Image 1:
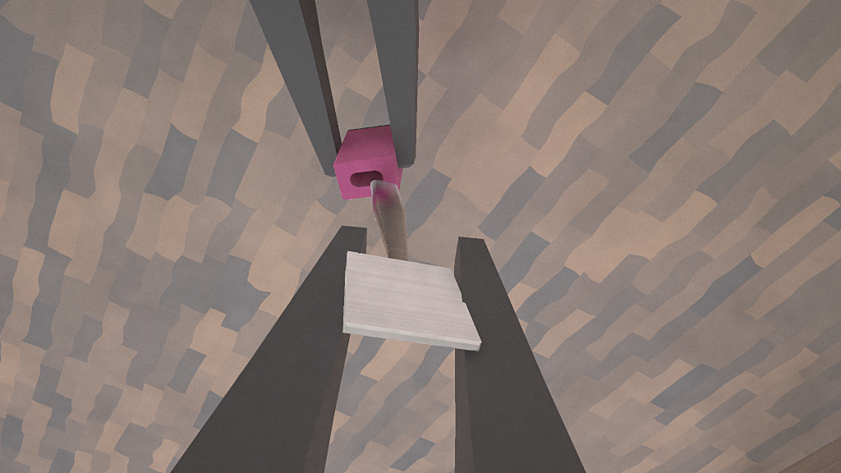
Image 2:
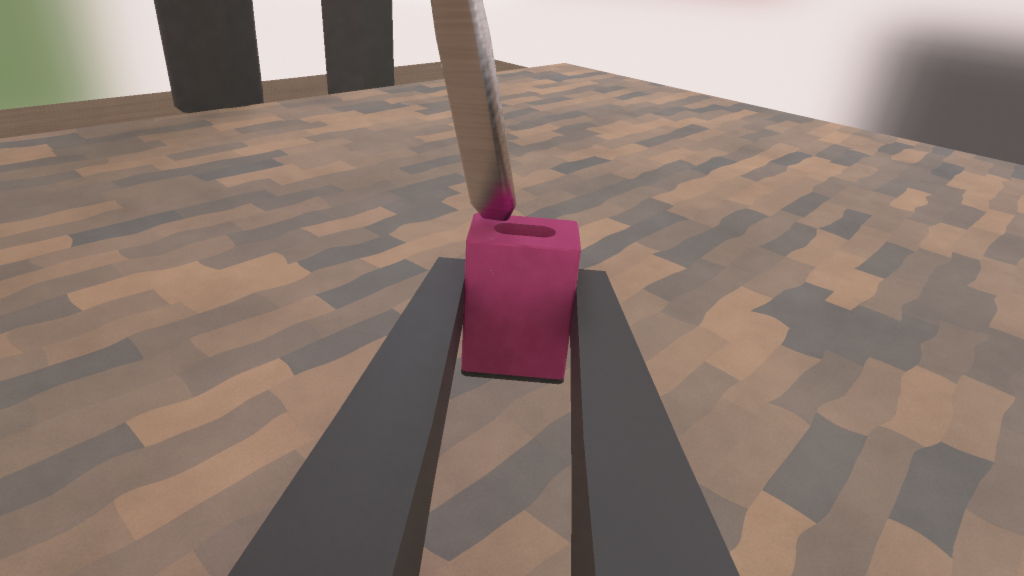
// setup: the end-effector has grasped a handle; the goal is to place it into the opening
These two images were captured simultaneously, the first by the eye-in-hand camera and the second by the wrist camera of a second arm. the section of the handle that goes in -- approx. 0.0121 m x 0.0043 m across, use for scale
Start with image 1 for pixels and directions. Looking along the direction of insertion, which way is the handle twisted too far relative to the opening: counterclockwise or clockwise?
clockwise
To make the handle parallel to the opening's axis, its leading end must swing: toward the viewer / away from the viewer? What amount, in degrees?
toward, 15°
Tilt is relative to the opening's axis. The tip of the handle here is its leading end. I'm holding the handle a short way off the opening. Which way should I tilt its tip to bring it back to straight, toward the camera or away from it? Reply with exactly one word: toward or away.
toward
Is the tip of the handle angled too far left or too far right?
Too far left
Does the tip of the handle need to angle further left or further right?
Further right
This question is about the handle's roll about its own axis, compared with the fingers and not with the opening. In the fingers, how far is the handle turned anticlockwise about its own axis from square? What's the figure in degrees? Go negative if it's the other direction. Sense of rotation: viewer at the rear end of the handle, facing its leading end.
-8
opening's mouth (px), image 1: [366, 178]
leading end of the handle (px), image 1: [383, 184]
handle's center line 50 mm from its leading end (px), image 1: [390, 221]
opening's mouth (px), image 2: [524, 230]
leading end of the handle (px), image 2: [495, 217]
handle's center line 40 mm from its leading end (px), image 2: [465, 51]
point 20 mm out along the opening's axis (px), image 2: [531, 147]
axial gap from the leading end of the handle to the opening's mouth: 2 mm
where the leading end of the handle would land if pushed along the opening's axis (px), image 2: [495, 223]
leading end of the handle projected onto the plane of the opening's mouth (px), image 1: [383, 182]
